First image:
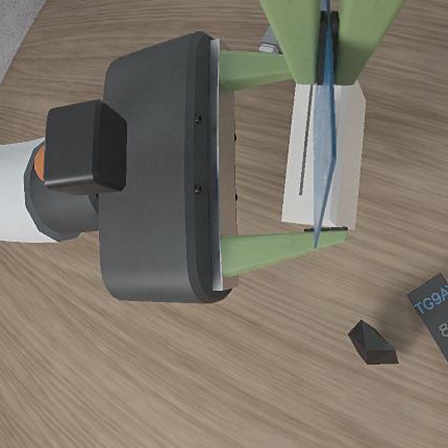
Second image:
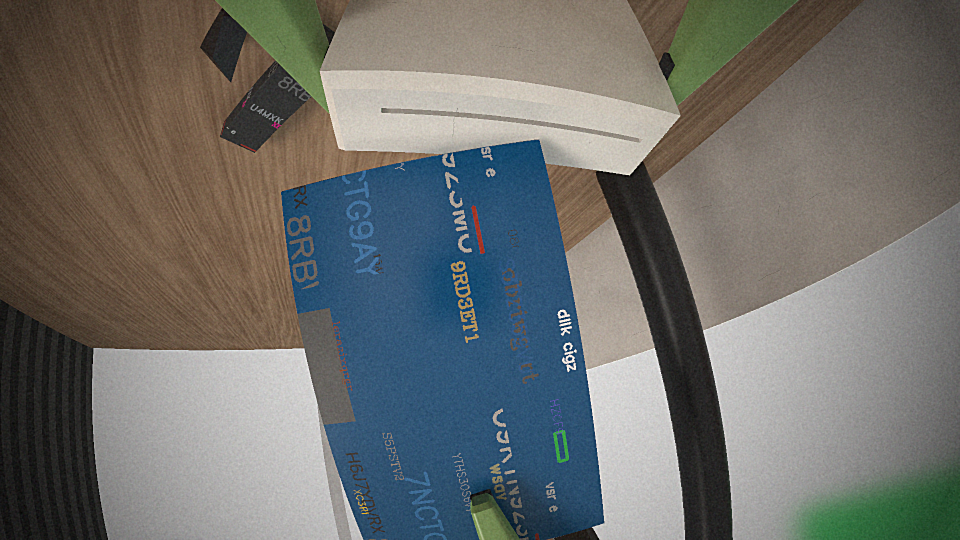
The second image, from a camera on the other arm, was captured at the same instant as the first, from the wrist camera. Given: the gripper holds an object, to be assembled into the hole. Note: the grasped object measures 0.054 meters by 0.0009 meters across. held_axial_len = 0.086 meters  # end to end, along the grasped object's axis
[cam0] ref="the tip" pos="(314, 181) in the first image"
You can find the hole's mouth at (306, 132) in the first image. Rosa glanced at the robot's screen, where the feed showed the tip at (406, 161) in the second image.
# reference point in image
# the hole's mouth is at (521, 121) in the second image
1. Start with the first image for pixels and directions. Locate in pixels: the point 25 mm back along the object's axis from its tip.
(317, 156)
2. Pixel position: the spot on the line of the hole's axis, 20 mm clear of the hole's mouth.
(292, 119)
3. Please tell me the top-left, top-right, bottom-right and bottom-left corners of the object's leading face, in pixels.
(313, 124), (315, 124), (316, 244), (313, 244)
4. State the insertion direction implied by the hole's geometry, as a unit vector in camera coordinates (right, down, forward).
[0.29, -0.02, 0.96]
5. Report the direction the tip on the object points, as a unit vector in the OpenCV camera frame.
[-0.01, 0.17, 0.98]
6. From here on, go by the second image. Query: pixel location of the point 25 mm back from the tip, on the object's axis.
(428, 287)
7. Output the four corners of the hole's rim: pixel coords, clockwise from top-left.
(385, 108), (639, 138), (636, 142), (386, 113)
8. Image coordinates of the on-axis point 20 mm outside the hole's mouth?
(528, 209)
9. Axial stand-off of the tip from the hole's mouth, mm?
7 mm
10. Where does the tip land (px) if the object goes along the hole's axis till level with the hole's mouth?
(409, 135)
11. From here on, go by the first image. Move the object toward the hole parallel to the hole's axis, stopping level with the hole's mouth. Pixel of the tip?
(318, 183)
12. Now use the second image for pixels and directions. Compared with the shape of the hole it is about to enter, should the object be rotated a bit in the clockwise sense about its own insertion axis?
Yes
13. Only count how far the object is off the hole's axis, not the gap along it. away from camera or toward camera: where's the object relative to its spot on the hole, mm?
away from camera, 5 mm
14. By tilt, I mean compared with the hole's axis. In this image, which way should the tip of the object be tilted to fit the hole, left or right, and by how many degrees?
Right, 11 degrees
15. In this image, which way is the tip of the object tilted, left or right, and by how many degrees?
Left, 11 degrees
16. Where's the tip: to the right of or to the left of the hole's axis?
left
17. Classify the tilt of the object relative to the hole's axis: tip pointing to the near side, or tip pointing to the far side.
near side
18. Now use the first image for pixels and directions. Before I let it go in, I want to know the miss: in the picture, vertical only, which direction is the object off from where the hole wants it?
Down
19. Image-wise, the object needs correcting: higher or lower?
Higher
